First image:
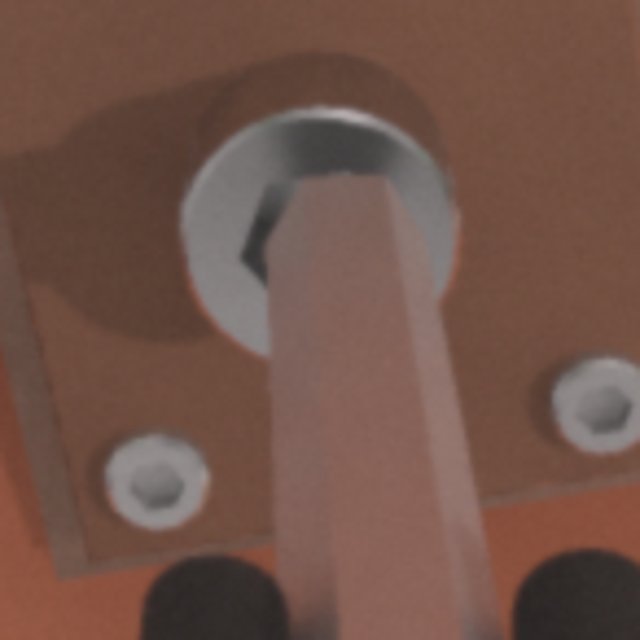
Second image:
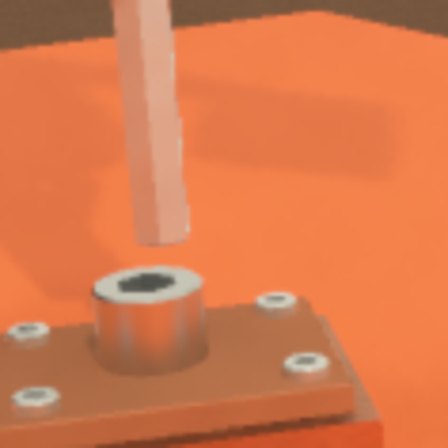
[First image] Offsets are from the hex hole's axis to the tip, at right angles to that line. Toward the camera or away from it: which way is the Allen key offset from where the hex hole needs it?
Toward

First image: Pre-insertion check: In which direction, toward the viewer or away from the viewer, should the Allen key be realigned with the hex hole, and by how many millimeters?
Away from the viewer, 3 mm

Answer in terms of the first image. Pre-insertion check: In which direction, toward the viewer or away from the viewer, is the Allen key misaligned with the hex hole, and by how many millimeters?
Toward the viewer, 3 mm

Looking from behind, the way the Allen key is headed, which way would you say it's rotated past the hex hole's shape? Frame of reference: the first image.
Clockwise.

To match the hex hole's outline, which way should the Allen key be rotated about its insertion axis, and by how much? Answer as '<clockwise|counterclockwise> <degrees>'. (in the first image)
counterclockwise 9

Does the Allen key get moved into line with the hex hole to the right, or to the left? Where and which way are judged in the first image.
left

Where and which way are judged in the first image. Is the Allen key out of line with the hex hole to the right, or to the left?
right
